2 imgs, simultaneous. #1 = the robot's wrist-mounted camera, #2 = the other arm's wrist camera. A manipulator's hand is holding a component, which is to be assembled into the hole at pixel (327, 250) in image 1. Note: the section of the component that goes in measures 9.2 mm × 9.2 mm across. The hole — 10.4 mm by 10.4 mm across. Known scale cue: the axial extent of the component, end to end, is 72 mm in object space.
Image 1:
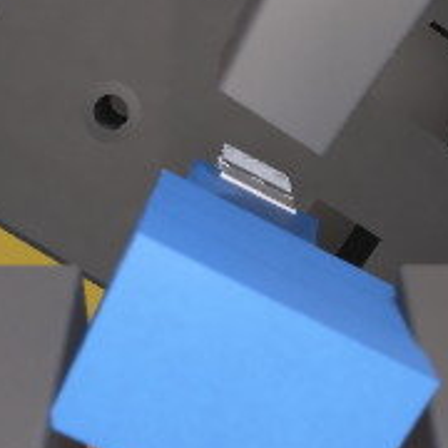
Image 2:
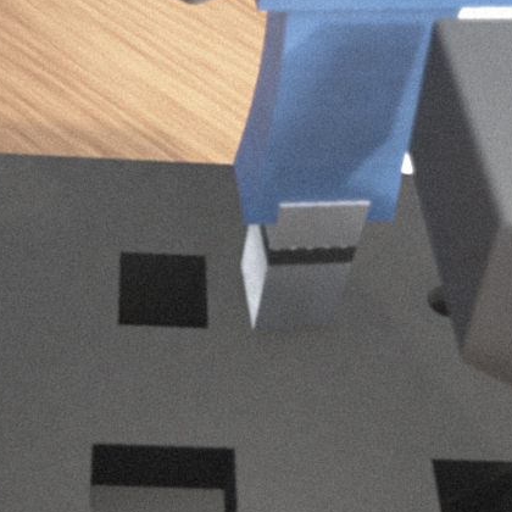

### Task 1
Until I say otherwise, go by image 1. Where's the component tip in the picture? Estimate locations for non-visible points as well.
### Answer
(240, 190)
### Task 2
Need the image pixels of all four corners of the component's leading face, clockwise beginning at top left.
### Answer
(225, 144), (285, 175), (254, 234), (196, 204)
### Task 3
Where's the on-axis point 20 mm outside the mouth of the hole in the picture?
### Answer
(341, 290)
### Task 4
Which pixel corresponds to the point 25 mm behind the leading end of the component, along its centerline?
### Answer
(240, 235)
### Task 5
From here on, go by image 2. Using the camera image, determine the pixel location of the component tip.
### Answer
(285, 297)
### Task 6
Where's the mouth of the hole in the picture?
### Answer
(163, 289)
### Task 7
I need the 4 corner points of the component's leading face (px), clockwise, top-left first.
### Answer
(243, 268), (314, 266), (328, 326), (254, 329)
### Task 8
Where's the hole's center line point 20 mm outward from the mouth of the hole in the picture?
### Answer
(177, 178)
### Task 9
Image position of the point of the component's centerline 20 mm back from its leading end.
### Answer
(313, 184)
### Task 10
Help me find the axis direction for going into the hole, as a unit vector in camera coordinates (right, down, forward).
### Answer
[-0.07, 0.66, 0.74]
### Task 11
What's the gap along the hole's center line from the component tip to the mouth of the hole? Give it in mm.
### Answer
0.3 mm
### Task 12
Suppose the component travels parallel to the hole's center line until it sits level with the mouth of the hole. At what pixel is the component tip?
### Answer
(284, 298)
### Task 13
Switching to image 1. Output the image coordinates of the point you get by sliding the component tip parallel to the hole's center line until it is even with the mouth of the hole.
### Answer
(240, 189)
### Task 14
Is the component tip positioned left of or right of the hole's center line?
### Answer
left
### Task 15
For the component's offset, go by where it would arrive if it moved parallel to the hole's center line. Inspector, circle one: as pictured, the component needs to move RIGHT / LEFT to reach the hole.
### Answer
Right
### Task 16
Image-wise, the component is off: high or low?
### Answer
High
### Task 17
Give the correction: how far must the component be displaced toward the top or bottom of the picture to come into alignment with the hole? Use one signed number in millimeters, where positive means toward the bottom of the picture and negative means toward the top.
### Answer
+8.2 mm
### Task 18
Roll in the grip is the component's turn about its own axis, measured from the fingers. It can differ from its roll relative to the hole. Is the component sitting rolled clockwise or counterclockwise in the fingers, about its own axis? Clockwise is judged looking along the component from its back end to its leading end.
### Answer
clockwise
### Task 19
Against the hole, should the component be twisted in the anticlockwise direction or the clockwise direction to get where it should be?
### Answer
clockwise
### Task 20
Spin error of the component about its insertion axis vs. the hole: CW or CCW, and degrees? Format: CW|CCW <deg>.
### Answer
CCW 5
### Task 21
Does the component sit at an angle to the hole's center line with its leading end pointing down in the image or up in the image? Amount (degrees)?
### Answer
1 deg up
